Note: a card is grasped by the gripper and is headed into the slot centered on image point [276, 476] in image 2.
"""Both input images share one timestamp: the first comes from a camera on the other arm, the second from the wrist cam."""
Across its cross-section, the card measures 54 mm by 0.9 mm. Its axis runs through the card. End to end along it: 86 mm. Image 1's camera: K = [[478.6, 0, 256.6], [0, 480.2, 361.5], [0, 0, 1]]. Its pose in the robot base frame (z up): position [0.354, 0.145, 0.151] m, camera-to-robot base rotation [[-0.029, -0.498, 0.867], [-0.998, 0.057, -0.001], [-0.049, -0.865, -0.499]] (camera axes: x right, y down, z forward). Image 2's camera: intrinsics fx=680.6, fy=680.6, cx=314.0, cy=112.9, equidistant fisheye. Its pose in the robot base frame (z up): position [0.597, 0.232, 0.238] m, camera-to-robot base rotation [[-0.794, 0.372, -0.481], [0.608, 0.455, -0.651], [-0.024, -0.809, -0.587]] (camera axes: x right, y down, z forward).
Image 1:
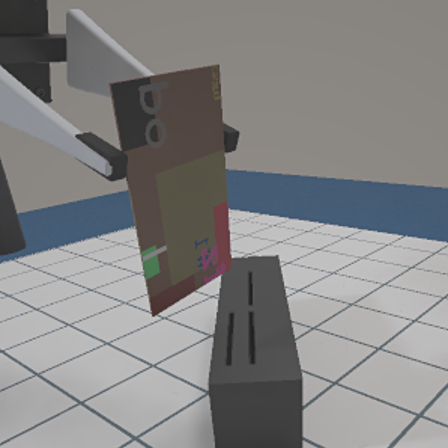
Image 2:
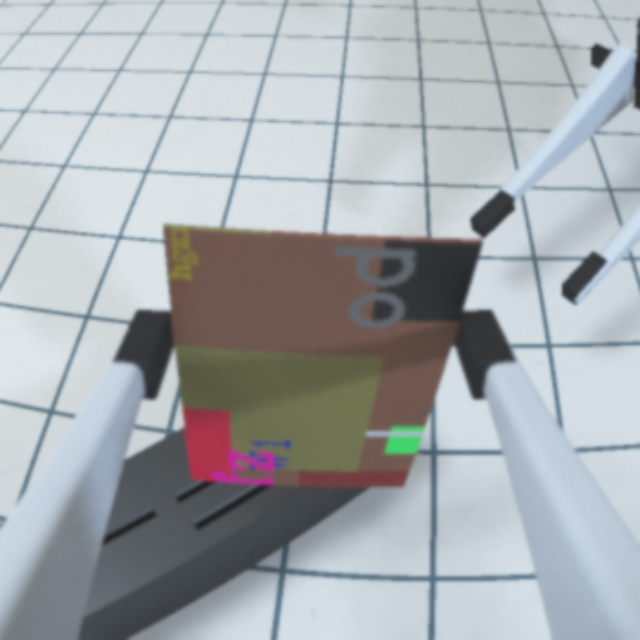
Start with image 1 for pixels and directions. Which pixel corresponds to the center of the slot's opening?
(230, 335)
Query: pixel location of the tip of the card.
(195, 290)
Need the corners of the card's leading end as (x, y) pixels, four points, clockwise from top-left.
(154, 315), (228, 269), (230, 269), (155, 316)
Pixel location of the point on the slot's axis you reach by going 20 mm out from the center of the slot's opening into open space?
(226, 296)
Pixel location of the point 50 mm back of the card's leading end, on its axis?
(181, 178)
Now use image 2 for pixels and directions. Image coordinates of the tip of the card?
(298, 484)
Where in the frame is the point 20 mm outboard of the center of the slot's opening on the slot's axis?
(271, 448)
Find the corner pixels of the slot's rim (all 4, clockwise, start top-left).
(195, 522), (347, 425), (352, 430), (199, 527)
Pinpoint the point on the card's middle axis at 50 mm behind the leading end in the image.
(311, 368)
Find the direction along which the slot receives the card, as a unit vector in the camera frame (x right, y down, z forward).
[0.02, 0.81, 0.59]
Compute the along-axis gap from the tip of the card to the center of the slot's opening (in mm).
23 mm
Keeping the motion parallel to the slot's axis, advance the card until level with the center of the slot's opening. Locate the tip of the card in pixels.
(301, 515)
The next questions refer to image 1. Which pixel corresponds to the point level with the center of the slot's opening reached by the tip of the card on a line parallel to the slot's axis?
(200, 336)
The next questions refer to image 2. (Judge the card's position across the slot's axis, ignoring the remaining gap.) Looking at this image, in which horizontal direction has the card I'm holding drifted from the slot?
To the right.
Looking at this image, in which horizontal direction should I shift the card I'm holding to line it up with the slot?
To the left.
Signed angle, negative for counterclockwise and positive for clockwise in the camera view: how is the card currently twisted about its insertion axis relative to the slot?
37°
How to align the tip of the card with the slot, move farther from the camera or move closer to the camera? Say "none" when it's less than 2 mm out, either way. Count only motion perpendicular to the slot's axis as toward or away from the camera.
Farther
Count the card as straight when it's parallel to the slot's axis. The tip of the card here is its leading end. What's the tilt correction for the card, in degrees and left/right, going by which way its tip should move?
6° right
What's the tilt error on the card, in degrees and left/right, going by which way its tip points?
6° left
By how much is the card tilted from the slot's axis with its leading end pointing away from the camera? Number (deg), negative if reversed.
-5
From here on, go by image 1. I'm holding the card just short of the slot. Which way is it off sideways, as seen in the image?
Left.
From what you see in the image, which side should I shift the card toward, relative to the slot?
The right
